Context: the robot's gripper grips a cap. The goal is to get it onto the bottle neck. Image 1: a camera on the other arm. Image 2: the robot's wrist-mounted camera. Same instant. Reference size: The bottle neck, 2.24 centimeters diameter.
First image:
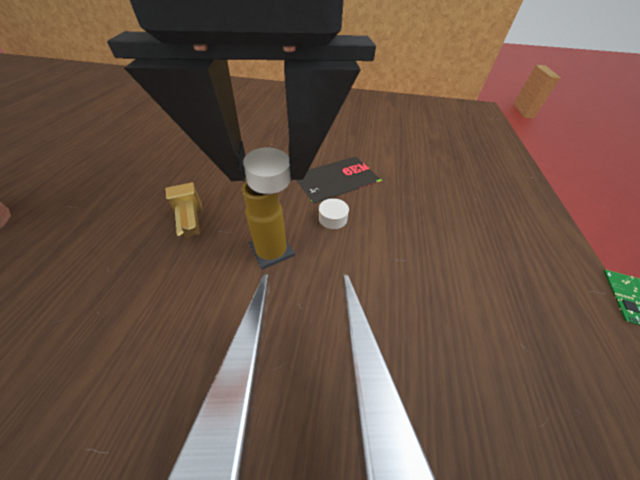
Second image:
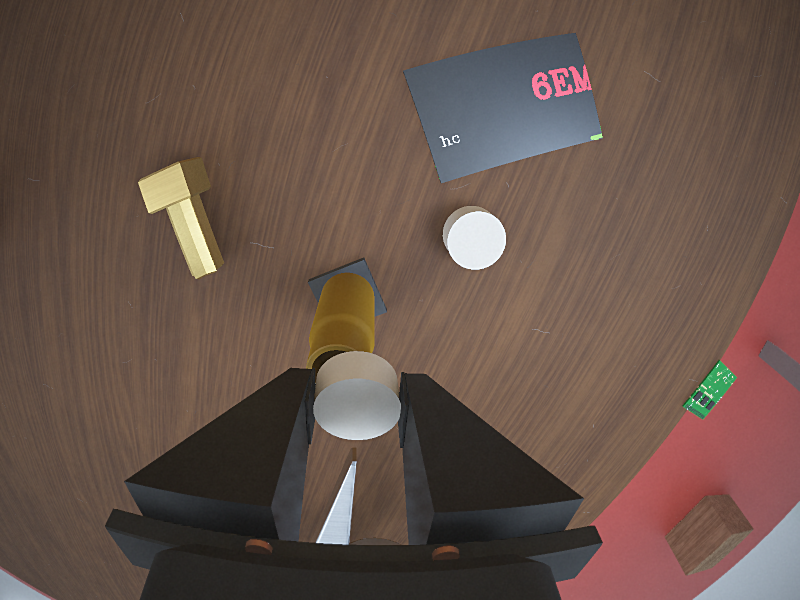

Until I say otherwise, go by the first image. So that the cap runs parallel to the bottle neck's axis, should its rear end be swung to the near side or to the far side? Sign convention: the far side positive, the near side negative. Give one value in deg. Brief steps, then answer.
Leading end at [268, 178]
10 mm back along its center line: [267, 166]
If it were straight, that would be at [266, 165]
The difference has a component of 0.8 px to the near side
At about 0.95 px/mm, that's 0.8 / 0.95 = 0.8 mm
Its rear end leans asin(0.8 / 10) = 5° that way, so its leading end points to the far side
=> +5

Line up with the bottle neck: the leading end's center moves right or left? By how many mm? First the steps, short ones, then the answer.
Leading end at [268, 178], bottle neck at [259, 187]
Gap along the axis ≈ 5.9 mm
Pushed straight on, it lands at [270, 186]
Its miss has a component of 10.5 px right
Scale that way ≈ 1.56 px/mm
Offset = 10.5 / 1.56 = 6.7 mm
=> left, 6.7 mm
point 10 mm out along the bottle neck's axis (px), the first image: [257, 173]
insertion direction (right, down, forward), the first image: [-0.03, 0.65, 0.76]
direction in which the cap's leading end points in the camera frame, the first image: [-0.08, 0.58, 0.81]
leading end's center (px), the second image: [356, 383]
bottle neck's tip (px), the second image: [337, 372]
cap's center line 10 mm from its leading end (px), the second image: [357, 404]
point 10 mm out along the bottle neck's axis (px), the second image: [335, 390]
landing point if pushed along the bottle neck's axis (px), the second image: [357, 372]
